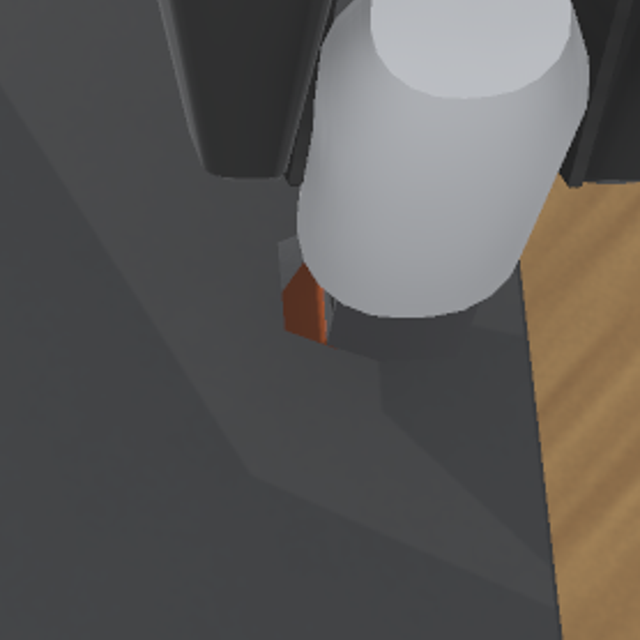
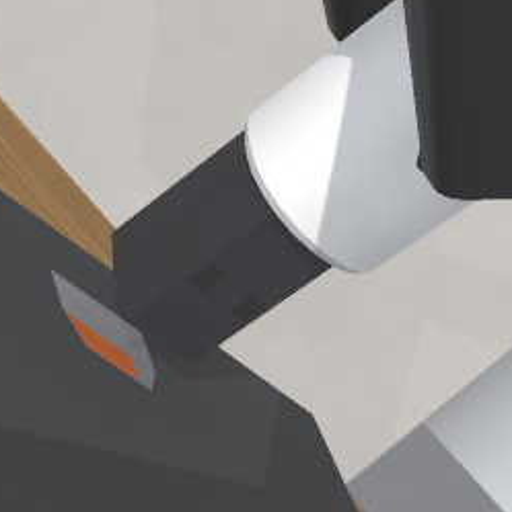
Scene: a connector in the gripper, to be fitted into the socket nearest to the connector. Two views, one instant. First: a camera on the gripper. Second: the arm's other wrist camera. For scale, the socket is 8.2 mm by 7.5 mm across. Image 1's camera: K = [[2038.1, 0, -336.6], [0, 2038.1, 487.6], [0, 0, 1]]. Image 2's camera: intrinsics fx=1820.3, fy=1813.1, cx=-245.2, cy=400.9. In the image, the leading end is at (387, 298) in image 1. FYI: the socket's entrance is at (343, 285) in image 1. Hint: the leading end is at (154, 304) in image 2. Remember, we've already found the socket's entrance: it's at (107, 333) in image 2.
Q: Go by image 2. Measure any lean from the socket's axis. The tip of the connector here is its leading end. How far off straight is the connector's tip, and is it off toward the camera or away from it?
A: 9°, away from the camera
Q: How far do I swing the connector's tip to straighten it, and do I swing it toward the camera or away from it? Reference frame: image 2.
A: 9°, toward the camera
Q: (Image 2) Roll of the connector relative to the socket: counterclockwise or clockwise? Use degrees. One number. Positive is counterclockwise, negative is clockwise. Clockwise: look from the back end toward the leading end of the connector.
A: -1
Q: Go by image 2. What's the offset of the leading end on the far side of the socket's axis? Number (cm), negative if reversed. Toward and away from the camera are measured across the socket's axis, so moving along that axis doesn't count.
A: 0.2
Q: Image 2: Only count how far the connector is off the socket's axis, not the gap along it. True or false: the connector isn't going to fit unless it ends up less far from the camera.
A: True
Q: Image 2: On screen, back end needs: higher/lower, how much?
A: Higher, 6°
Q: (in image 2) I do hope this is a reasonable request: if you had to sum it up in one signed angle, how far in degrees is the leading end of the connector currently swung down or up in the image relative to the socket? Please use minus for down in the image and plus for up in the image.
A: +6°
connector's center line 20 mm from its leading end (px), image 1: (426, 164)
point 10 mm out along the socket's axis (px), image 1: (392, 223)
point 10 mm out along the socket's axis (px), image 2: (223, 225)
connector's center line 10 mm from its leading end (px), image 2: (278, 214)
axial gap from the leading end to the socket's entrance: 0.3 cm
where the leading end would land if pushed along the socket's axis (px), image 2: (123, 333)
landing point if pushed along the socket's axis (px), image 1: (373, 314)
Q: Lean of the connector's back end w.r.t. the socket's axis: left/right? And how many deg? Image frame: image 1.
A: 11° left
